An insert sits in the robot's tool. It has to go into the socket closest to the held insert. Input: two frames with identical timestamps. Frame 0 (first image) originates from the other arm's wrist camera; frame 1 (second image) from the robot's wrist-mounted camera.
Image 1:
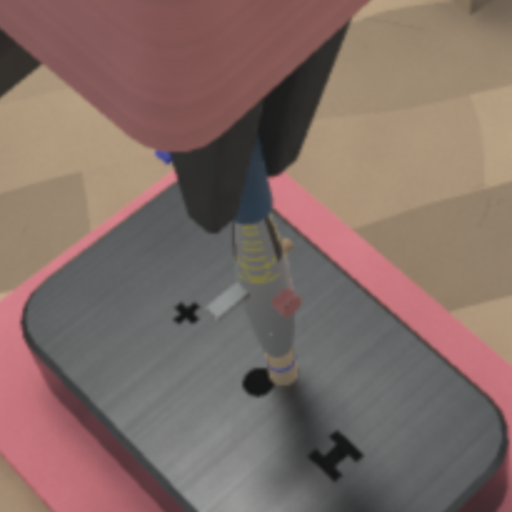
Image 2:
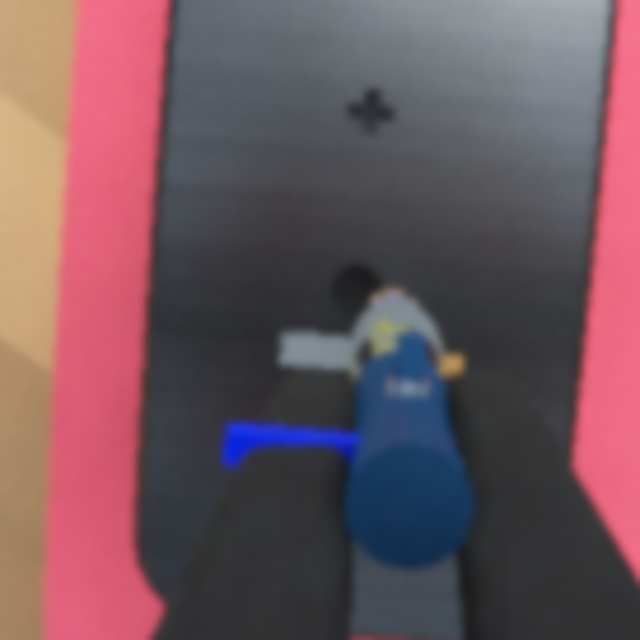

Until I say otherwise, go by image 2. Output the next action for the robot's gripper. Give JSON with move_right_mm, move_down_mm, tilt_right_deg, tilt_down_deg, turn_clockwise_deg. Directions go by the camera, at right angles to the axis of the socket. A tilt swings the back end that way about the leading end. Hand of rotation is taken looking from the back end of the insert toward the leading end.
{"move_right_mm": -3.6, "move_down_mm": -2.1, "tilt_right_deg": 0, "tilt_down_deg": 0, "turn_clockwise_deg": 0}
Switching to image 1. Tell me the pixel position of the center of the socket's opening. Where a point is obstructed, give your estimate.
(258,382)
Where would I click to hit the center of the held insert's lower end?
(284,373)
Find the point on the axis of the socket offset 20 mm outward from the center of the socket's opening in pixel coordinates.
(242,319)
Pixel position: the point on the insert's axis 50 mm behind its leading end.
(247,196)
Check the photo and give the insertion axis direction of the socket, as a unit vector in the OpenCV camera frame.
[0.02, 0.63, 0.78]
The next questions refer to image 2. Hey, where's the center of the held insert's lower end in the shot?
(391,311)
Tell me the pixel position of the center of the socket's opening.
(356,290)
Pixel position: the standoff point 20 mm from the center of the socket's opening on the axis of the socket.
(352,314)
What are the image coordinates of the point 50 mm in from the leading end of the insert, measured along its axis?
(399,400)
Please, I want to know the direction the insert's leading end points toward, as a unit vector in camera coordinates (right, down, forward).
[-0.02, -0.19, 0.98]
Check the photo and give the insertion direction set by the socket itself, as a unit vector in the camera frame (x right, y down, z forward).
[-0.01, -0.19, 0.98]
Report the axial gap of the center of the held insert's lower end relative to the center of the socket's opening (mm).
0.2 mm
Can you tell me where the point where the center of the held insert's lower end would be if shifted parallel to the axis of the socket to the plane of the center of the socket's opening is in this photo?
(391,311)
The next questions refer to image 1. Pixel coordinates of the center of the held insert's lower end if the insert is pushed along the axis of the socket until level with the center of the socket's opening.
(284,373)
